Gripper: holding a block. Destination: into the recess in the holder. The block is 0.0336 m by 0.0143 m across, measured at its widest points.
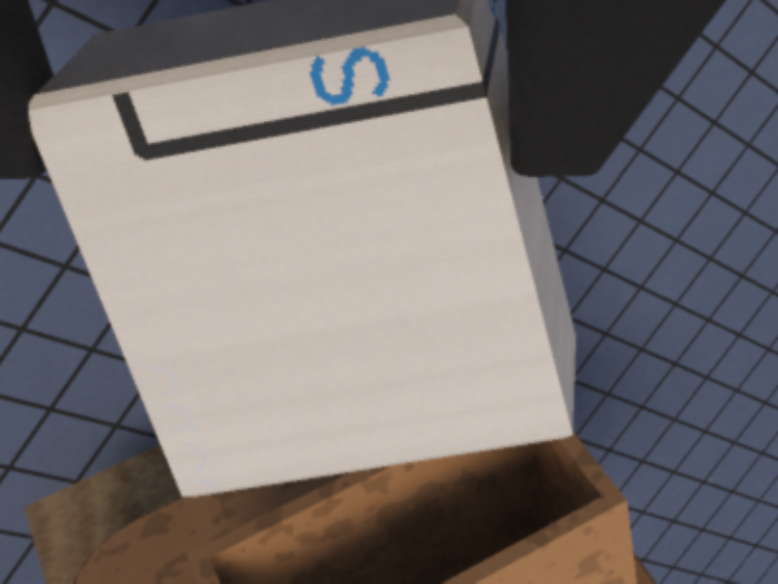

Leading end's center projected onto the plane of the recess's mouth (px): (418, 528)
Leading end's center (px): (389, 420)
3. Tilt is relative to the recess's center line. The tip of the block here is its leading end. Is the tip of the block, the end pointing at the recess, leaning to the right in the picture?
Yes
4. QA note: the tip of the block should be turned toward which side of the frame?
Left
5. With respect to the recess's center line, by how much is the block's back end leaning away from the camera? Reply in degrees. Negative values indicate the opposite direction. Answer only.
+13
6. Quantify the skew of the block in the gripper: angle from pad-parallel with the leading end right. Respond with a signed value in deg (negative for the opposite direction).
+12
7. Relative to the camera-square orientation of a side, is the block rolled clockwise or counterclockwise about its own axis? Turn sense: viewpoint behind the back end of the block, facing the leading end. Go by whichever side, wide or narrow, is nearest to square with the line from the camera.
Clockwise
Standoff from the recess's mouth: 15 mm
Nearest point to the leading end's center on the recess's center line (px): (376, 419)
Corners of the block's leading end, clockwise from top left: (235, 405), (568, 350), (565, 437), (197, 495)
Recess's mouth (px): (406, 527)
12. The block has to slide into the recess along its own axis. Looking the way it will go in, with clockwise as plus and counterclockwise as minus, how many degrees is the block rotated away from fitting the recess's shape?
+29°
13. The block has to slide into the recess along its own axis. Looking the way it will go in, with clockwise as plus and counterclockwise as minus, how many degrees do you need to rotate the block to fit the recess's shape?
-29°
